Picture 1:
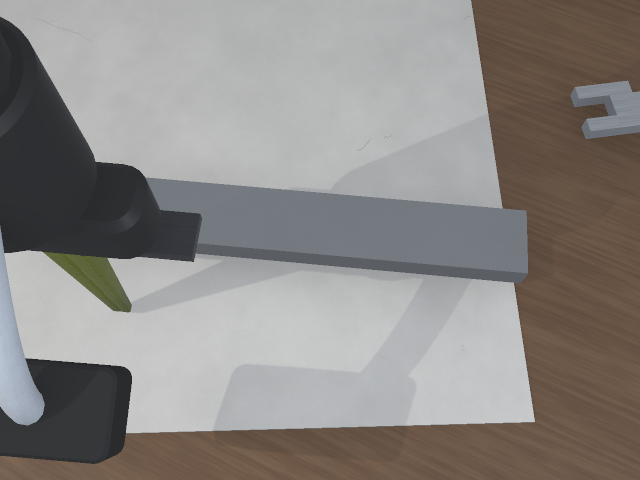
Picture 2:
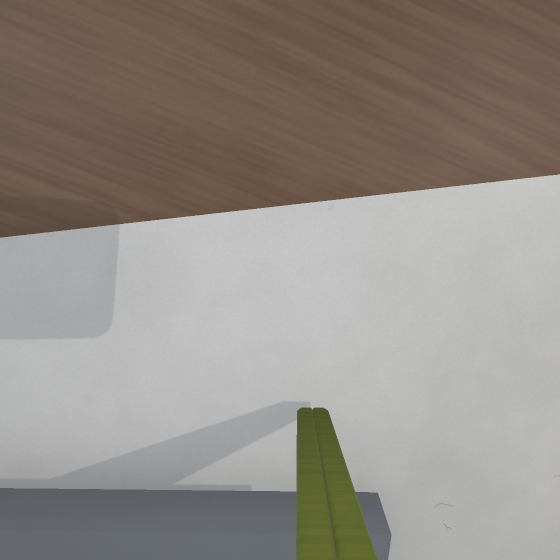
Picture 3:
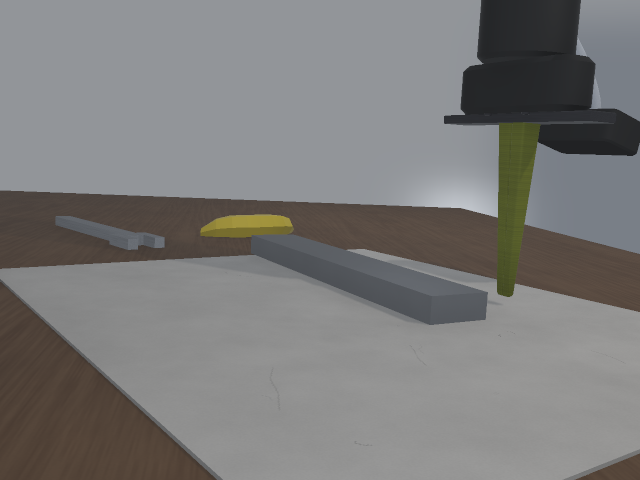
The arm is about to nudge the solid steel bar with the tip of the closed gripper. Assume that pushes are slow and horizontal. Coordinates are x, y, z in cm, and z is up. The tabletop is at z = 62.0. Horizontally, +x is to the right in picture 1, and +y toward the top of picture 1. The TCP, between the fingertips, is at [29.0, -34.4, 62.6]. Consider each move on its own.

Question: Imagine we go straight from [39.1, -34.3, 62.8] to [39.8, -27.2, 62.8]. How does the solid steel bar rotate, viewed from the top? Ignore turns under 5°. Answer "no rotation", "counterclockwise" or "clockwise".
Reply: clockwise

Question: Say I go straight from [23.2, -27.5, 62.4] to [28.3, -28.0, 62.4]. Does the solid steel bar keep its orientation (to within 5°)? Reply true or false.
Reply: true

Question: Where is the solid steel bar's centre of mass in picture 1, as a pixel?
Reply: [308, 227]
